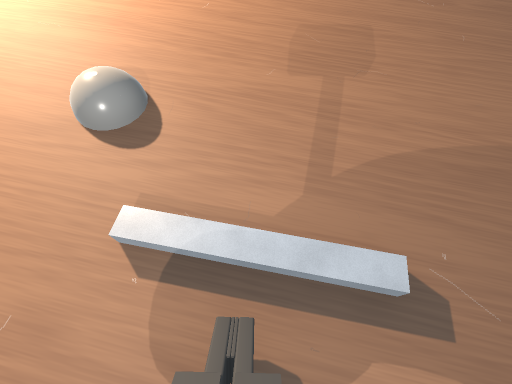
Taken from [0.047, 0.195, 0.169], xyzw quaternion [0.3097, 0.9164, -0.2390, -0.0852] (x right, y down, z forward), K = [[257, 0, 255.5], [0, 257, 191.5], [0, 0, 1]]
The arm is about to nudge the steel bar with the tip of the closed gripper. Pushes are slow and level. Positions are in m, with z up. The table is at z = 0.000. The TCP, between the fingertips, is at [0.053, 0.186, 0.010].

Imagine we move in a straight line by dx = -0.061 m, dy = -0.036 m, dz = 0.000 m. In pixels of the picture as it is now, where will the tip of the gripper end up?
[278, 217]

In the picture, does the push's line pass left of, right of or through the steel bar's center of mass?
Right of it

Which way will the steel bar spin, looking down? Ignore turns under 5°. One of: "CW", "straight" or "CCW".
CCW

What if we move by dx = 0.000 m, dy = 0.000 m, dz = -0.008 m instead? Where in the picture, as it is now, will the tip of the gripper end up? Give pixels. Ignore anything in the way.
[236, 329]

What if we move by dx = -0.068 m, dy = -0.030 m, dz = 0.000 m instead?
[293, 219]
